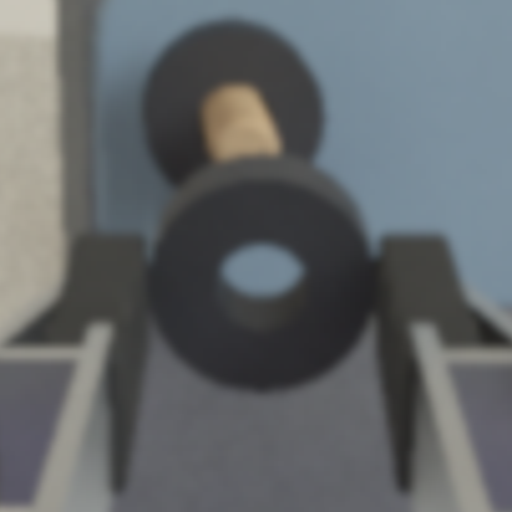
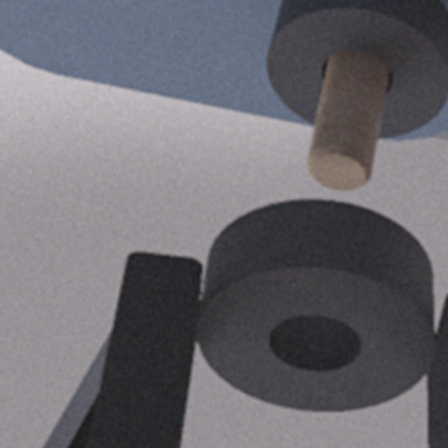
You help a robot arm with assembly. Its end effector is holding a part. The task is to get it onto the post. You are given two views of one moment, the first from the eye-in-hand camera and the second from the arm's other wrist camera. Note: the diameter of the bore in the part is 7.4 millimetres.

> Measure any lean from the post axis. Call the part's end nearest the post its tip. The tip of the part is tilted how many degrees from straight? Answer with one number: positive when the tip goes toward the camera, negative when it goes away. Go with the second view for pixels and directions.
-3°
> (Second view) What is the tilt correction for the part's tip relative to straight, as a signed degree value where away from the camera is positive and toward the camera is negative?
-3°
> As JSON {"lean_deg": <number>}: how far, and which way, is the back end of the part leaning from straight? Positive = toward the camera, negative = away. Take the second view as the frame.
{"lean_deg": 3}
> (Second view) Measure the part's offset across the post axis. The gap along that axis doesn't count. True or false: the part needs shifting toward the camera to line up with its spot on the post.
False
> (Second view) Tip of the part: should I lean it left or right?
Right.
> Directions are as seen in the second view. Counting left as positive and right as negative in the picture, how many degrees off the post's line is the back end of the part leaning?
-6°
